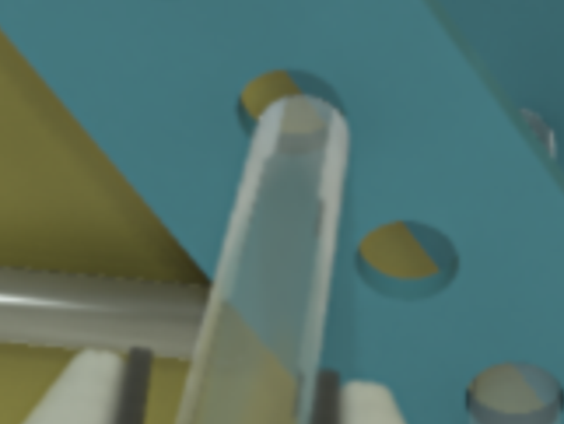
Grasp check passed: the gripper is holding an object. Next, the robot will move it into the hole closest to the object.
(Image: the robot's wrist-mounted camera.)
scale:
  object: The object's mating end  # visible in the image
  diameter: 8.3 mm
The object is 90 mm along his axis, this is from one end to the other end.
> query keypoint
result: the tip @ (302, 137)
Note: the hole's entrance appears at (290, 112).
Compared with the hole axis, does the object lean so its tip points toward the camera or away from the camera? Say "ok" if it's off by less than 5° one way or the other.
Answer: Away
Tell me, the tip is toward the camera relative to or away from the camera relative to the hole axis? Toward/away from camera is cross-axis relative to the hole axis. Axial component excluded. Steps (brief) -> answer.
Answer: Tip at (302, 137), hole at (290, 112)
Gap along the axis ≈ 1.5 mm
Pushed straight in, it lands at (303, 127)
Its miss has a component of 13.3 px away from the camera
Scale that way ≈ 9.16 px/mm
Offset = 13.3 / 9.16 = 1.5 mm
=> Away
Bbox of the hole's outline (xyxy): [237, 69, 344, 154]
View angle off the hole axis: 37°
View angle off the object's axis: 17°
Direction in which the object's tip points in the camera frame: [0.02, -0.20, 0.98]
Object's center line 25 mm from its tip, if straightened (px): (279, 333)
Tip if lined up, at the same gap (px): (289, 122)
